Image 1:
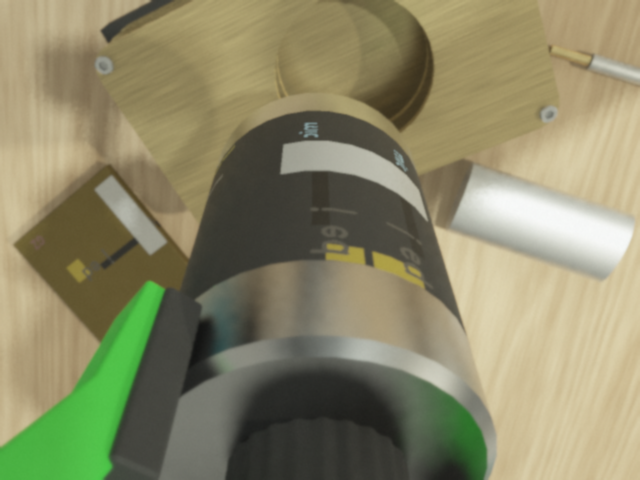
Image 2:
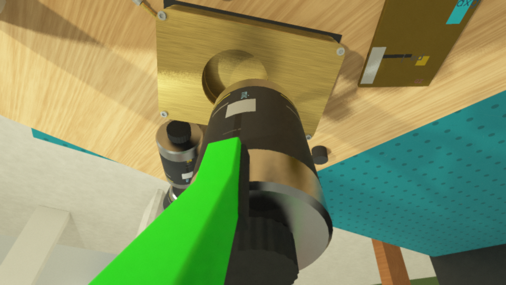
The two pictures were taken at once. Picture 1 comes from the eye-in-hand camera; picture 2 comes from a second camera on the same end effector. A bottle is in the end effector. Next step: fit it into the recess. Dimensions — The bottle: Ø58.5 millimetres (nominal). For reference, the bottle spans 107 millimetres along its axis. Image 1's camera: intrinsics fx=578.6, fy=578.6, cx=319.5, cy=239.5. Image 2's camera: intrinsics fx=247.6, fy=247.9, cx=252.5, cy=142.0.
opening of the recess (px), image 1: [354, 76]
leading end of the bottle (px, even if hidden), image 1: [316, 185]
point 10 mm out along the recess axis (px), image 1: [355, 85]
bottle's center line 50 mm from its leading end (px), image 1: [316, 294]
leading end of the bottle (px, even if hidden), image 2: [254, 118]
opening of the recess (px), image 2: [235, 83]
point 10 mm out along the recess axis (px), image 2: [234, 88]
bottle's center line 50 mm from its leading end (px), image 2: [254, 164]
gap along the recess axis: 65.5 mm
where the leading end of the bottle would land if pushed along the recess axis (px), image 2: [254, 83]
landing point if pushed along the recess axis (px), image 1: [317, 103]

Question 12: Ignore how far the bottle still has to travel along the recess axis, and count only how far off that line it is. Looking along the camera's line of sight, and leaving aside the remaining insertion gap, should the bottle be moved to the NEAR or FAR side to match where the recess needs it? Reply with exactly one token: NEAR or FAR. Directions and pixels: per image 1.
NEAR

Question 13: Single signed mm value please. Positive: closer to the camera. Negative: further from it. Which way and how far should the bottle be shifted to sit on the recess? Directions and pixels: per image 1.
9.5

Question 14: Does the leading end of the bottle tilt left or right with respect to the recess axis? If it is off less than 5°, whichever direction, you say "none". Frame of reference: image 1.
none
